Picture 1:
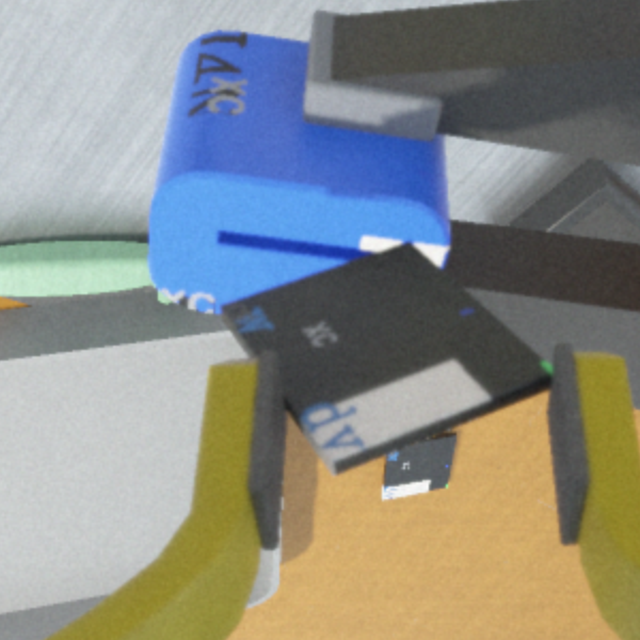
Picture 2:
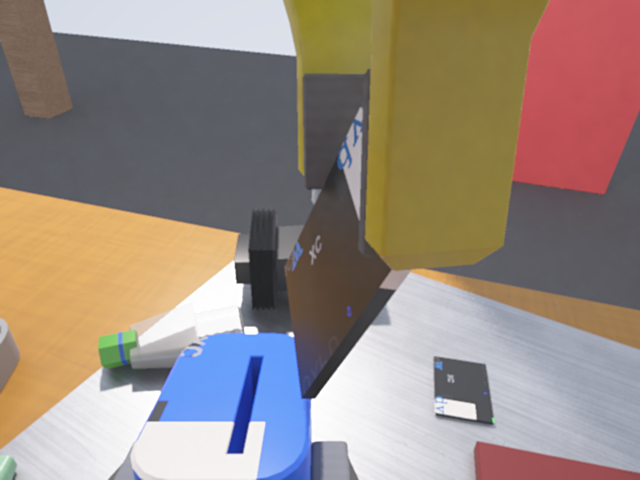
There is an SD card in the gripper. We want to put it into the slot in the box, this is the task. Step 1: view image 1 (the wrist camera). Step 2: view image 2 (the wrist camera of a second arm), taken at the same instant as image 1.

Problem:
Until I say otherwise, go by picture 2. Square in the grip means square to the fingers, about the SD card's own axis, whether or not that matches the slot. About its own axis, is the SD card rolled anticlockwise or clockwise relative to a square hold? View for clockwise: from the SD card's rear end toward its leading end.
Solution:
anticlockwise

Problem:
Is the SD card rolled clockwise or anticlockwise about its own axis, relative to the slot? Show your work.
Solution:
Across its leading end, its midline runs from (291, 326) to (304, 327)
Matched to the slot, that would run from (291, 324) to (304, 328)
So it's rolled about 13° anticlockwise
Final answer: anticlockwise

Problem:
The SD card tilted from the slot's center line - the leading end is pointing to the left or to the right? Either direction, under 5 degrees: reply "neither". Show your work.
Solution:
Leading end at (297, 326)
20 mm back along its center line: (349, 237)
If it were straight, that would be at (295, 201)
The difference has a component of 45.7 px to the right
At about 7.38 px/mm, that's 45.7 / 7.38 = 6.2 mm
Its rear end leans asin(6.2 / 20) = 18° that way, so its leading end points to the left
Final answer: left

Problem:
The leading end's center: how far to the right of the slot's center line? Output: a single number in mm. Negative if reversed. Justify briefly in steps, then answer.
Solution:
Leading end at (297, 326), slot at (247, 397)
Gap along the axis ≈ 13.0 mm
Pushed straight in, it lands at (299, 396)
Its miss has a component of 51.6 px to the right
Scale that way ≈ 6.13 px/mm
Offset = 51.6 / 6.13 = 8.4 mm
Final answer: +8.4

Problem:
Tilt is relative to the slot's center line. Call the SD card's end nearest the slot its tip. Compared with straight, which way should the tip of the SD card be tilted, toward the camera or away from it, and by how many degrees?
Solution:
Toward the camera, 26°

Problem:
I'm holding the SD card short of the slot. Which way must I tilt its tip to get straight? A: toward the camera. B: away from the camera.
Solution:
A
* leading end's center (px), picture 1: (317, 278)
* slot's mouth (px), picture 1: (313, 250)
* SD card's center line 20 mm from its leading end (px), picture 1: (393, 362)
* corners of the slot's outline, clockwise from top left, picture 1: (218, 231), (407, 255), (404, 268), (217, 244)
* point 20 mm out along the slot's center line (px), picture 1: (306, 371)
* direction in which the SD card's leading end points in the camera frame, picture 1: [-0.43, -0.50, 0.76]
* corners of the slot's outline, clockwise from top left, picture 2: (250, 355), (263, 355), (243, 453), (225, 453)
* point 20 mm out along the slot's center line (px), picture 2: (240, 285)
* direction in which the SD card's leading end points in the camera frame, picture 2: [-0.36, 0.69, 0.63]
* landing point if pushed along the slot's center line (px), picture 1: (321, 201)

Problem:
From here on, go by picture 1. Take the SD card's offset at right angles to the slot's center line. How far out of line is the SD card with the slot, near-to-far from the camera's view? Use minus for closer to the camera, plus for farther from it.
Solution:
-8.4 mm

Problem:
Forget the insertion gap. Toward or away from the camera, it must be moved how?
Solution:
Away from the camera
